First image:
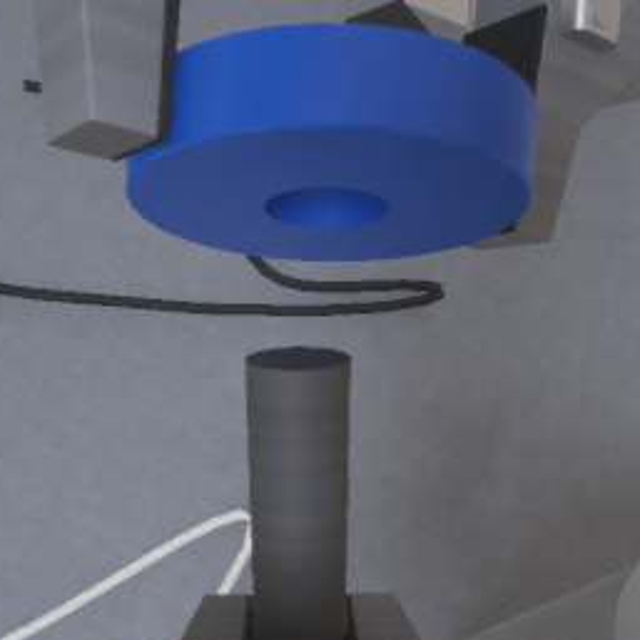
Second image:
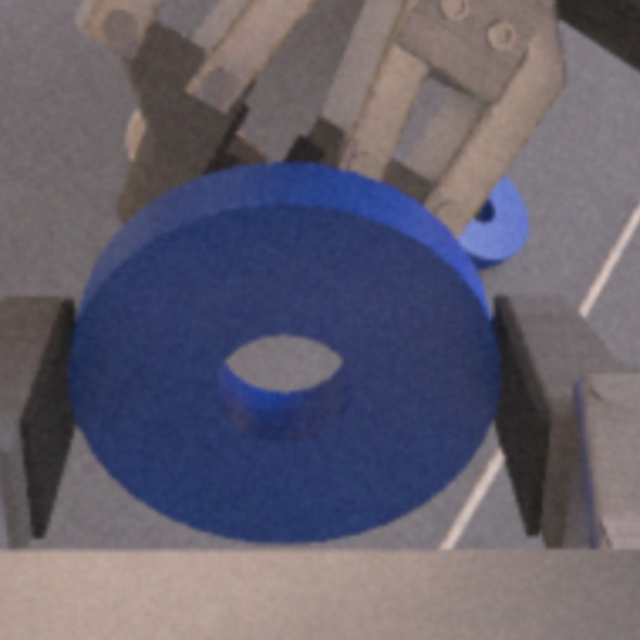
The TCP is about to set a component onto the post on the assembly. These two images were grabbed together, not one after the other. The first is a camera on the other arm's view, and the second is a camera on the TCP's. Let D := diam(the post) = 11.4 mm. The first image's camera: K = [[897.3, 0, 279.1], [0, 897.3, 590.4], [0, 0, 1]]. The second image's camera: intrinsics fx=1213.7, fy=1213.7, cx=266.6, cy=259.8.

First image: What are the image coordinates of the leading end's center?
x=326, y=209

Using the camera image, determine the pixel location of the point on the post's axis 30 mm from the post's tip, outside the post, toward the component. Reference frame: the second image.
x=381, y=366

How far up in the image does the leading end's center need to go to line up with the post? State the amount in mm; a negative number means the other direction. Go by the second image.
2.6

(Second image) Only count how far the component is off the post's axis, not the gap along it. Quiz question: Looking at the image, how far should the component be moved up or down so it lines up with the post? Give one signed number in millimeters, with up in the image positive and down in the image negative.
+2.6 mm

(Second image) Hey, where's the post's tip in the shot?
x=298, y=275

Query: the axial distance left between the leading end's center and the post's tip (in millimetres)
14.3 mm

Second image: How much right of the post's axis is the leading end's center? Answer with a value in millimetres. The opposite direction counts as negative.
-5.2

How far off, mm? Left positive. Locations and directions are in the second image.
5.2 mm

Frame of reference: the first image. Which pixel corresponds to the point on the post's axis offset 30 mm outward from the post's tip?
x=295, y=28

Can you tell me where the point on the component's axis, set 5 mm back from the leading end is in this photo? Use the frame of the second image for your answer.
x=284, y=371

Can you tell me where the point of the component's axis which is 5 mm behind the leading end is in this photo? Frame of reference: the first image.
x=328, y=159

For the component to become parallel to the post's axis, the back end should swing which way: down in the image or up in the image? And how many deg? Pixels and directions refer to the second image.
up, 17°

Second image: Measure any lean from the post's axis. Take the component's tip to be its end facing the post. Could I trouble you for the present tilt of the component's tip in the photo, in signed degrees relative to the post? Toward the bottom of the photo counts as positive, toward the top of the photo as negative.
-17°

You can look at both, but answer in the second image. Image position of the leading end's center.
x=283, y=341

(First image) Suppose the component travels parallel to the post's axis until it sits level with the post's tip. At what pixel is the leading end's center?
x=325, y=347

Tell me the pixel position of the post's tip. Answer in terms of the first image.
x=297, y=358

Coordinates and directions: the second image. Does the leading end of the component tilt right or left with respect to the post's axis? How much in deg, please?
right, 13°

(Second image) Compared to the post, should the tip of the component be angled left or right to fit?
Left.

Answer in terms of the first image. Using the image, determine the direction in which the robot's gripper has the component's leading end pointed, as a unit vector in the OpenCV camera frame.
[-0.03, 0.99, 0.10]

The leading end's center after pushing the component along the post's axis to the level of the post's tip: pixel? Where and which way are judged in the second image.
x=253, y=300

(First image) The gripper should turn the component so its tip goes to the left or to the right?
So the tip goes to the right.

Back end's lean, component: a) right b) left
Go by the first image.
a

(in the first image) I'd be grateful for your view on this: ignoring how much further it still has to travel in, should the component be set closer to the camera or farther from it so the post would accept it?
closer
